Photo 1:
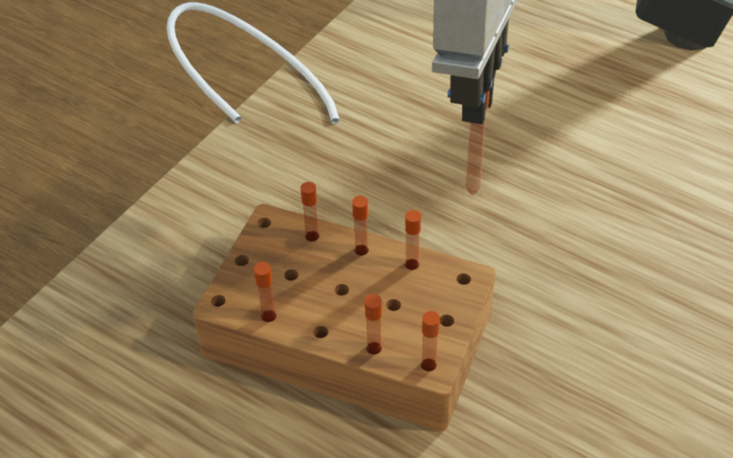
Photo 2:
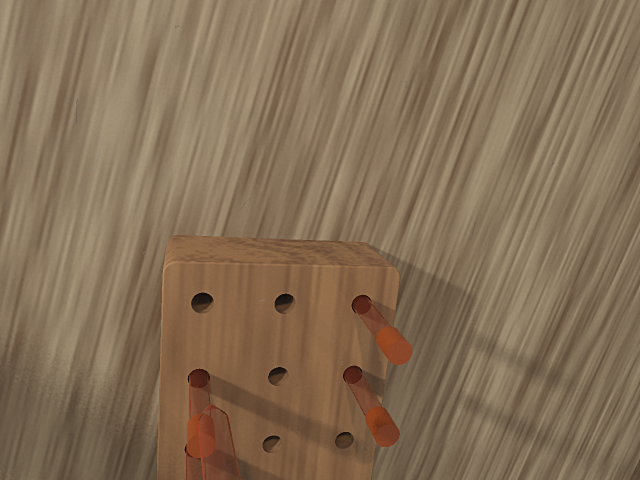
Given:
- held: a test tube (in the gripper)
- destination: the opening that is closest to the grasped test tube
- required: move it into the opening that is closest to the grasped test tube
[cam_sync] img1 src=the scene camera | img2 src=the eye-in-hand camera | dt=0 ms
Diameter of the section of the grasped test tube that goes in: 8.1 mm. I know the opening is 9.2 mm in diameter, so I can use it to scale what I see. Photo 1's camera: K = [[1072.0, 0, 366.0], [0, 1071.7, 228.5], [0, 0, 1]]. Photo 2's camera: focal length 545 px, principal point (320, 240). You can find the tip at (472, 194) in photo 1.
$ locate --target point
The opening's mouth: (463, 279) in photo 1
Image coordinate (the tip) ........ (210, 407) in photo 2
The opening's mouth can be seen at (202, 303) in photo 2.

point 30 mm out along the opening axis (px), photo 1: (466, 248)
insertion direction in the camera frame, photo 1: [0.01, 0.66, 0.75]
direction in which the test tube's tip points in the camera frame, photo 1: [0.03, 0.63, 0.78]
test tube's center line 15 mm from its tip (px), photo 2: (216, 440)
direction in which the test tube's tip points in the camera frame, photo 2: [-0.27, -0.27, 0.93]
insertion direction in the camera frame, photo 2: [-0.23, -0.27, 0.94]
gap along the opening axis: 78.1 mm
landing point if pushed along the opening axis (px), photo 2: (203, 301)
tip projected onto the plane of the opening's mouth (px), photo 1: (464, 279)

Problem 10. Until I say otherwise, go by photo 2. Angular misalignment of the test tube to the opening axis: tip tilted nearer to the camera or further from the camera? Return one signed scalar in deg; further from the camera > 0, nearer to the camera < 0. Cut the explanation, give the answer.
0

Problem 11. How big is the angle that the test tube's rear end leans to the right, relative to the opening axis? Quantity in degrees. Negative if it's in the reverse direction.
3

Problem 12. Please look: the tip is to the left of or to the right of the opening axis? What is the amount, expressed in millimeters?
0.4 mm right
